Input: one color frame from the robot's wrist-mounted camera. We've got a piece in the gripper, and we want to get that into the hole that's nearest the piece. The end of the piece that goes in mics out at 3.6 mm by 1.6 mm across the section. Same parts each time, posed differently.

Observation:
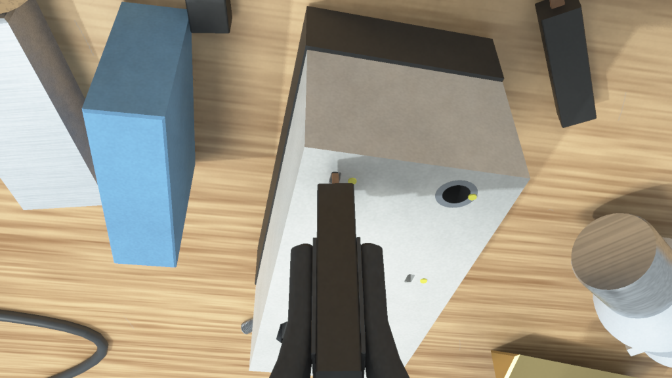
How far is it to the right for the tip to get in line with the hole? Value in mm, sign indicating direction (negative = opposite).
0.0
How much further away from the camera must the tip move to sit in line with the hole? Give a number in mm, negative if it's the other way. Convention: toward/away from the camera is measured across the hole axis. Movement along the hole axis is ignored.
0.2
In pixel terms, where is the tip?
[335, 178]
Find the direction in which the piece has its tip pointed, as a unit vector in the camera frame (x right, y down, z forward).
[-0.01, -0.76, 0.65]

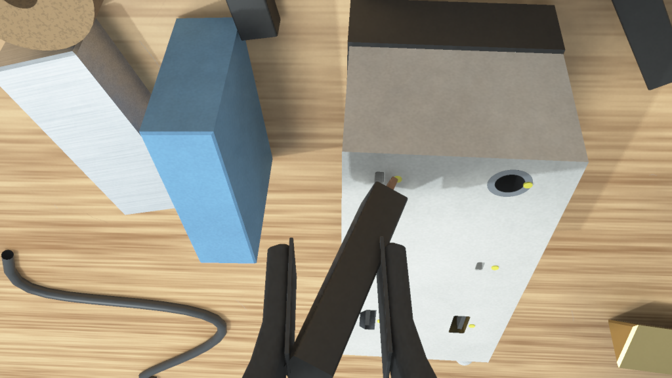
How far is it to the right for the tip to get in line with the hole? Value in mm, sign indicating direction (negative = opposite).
-3.0
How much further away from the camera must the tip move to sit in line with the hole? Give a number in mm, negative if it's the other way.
-0.3
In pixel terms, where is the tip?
[392, 181]
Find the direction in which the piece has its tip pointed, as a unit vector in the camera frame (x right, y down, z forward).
[0.37, -0.72, 0.59]
